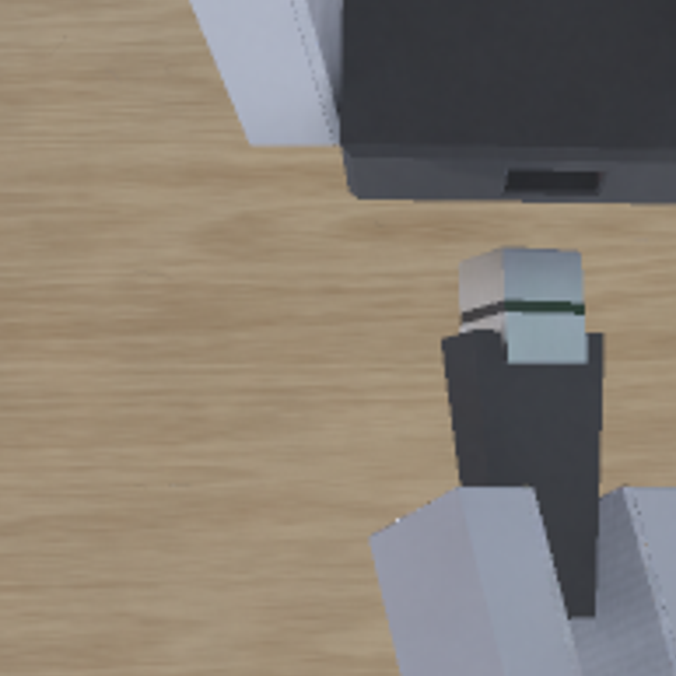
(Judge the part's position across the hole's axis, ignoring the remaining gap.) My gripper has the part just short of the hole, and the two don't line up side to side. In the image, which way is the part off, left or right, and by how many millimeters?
Left, 3.2 mm
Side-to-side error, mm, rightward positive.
-3.2 mm
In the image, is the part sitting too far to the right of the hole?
No
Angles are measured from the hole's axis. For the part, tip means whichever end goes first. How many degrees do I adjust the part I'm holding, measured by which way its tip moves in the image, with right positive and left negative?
3.1°
